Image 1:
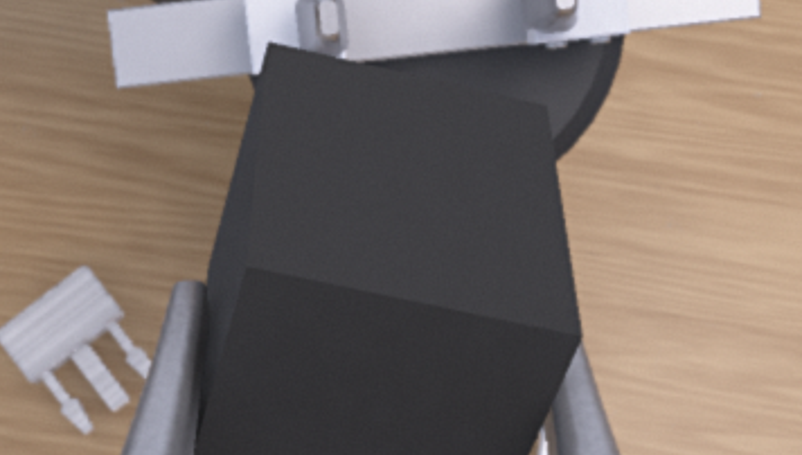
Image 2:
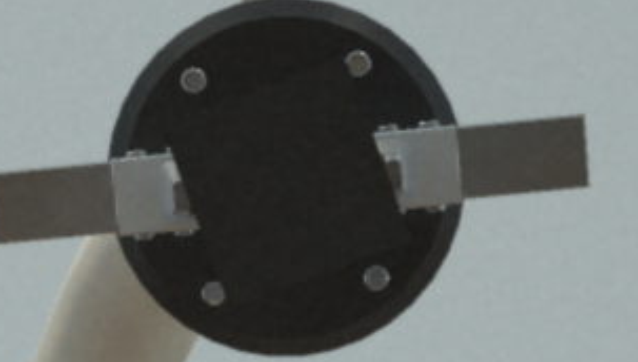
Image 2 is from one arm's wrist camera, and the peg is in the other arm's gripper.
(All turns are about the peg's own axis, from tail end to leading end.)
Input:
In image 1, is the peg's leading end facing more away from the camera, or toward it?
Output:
Away
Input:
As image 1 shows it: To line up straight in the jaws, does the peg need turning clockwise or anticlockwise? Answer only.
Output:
Anticlockwise
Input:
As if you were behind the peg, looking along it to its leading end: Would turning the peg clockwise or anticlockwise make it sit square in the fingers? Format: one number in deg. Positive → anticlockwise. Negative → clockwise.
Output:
+15
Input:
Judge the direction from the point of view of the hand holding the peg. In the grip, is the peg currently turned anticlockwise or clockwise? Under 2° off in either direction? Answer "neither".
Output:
Clockwise
